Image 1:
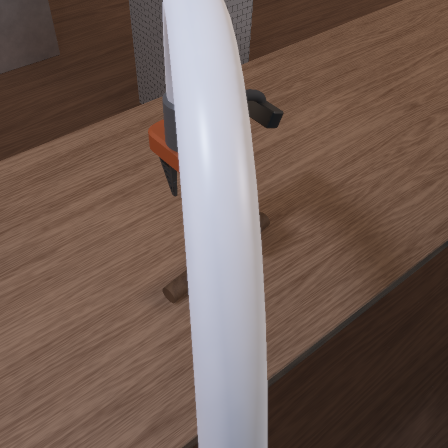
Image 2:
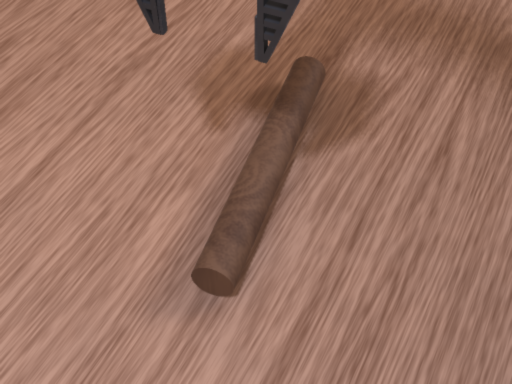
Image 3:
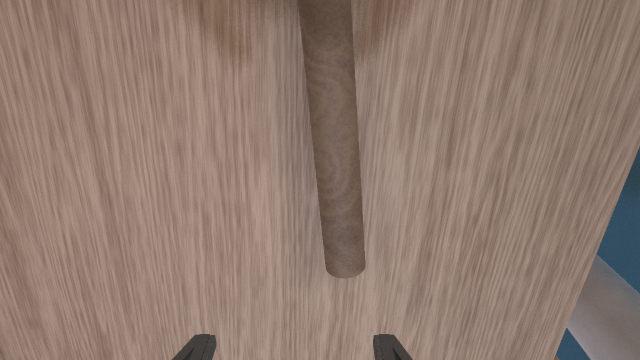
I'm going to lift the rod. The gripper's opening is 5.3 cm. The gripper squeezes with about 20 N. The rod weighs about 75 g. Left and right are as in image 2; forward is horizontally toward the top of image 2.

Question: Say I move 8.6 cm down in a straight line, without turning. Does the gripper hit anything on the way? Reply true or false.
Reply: false
